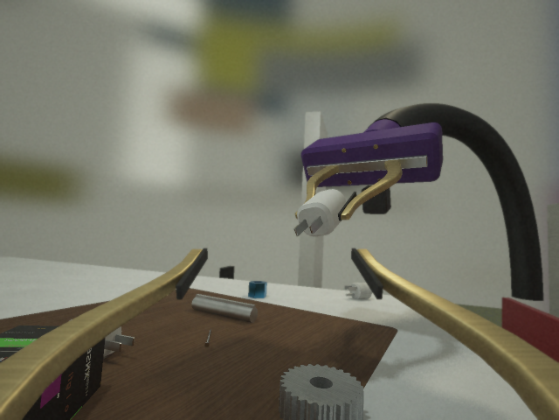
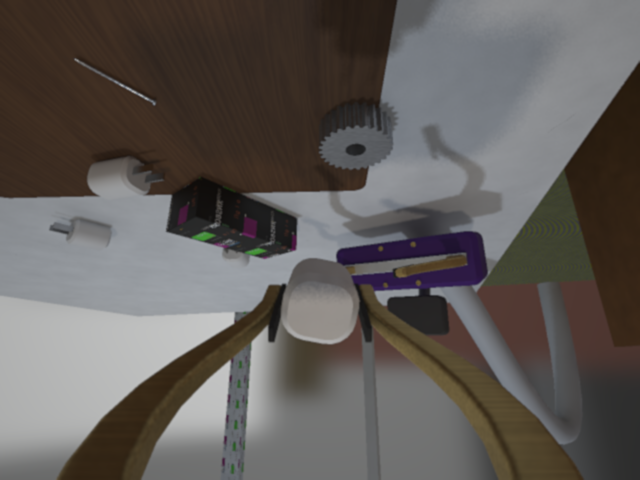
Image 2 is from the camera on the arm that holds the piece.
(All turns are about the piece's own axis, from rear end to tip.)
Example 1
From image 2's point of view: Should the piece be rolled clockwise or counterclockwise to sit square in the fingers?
counterclockwise
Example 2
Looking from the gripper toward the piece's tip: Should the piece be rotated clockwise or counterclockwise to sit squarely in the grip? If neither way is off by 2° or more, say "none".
counterclockwise
